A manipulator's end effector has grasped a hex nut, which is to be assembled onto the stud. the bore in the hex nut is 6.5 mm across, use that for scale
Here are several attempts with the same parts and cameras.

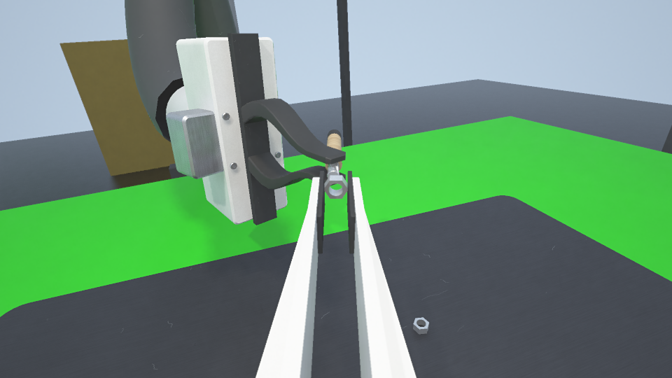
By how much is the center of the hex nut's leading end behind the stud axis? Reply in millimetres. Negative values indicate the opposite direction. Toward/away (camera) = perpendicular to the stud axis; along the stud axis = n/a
0.5
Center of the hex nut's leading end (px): [336, 183]
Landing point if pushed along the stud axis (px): [336, 177]

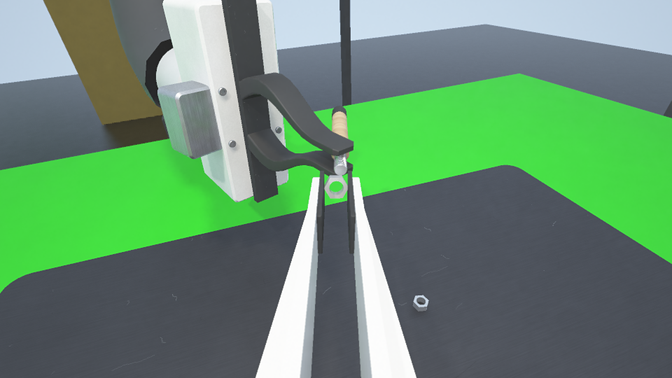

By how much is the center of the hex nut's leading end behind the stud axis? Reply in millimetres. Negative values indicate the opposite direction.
7.1
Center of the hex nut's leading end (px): [335, 185]
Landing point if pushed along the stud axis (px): [335, 183]

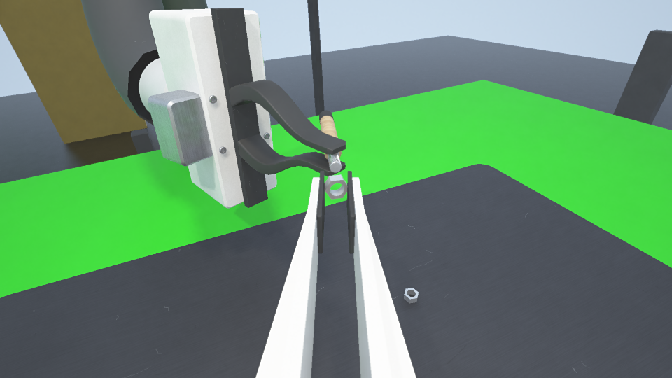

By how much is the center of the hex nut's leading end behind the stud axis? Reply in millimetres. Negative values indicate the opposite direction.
2.9
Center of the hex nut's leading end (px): [334, 184]
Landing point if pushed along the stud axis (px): [333, 173]

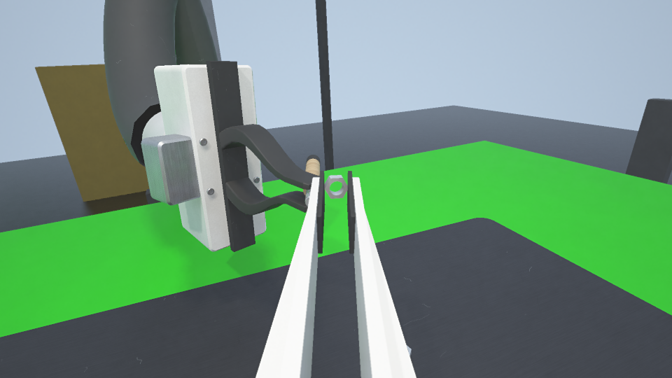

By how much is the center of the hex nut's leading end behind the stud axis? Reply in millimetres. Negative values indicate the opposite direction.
-9.5
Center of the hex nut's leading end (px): [335, 185]
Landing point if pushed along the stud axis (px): [334, 182]

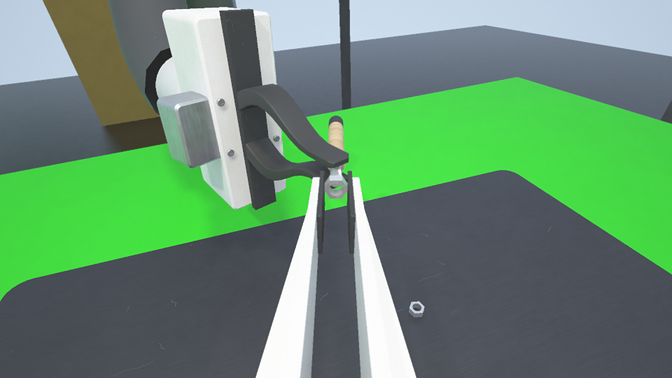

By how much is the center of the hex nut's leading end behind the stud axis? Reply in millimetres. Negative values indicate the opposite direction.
0.0
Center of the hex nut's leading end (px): [335, 183]
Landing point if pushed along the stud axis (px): [335, 182]

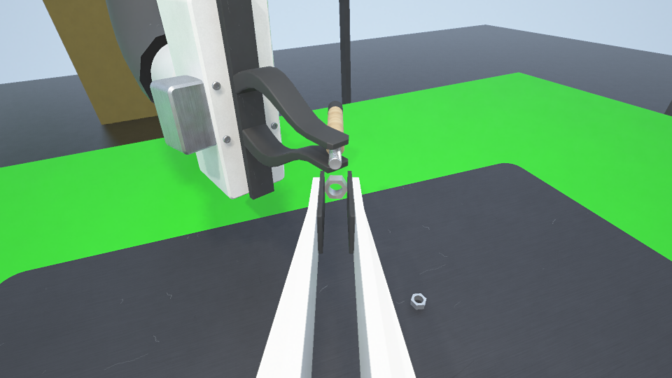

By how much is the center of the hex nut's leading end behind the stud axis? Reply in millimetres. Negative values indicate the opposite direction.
10.2
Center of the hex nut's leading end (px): [336, 184]
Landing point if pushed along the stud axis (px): [336, 183]
